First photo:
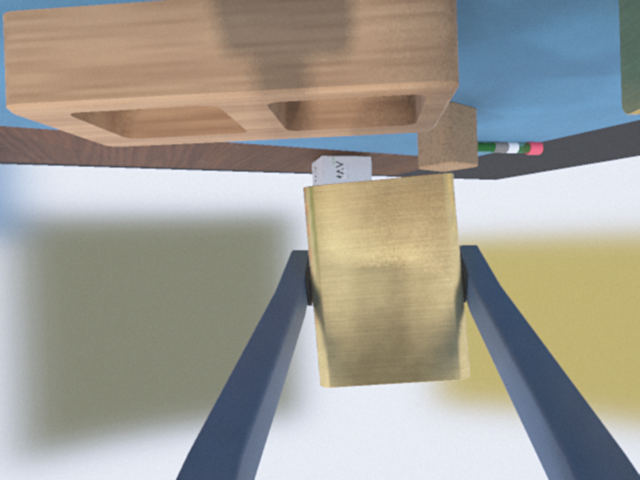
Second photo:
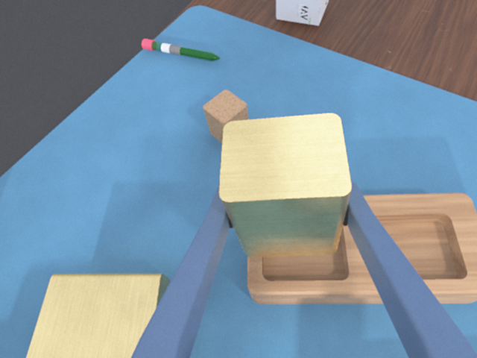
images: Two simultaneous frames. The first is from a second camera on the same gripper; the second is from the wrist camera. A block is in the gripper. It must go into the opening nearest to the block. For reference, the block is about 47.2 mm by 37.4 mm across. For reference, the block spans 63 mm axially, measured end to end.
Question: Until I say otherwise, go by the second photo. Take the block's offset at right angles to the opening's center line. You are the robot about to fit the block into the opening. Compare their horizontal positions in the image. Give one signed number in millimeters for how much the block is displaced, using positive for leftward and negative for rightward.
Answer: +10 mm

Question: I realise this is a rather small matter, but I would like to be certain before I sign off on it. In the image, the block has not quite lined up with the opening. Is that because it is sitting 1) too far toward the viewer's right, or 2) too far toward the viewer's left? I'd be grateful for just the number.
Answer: 2

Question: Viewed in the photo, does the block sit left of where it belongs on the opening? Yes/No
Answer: Yes

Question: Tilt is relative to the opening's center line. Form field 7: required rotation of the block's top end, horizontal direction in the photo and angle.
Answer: Right, 3°

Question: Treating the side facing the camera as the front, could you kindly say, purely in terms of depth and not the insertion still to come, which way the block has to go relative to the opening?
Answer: Toward the front

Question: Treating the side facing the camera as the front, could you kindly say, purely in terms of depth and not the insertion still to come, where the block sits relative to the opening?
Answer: Behind it

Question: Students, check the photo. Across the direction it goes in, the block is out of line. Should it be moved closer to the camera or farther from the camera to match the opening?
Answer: Closer
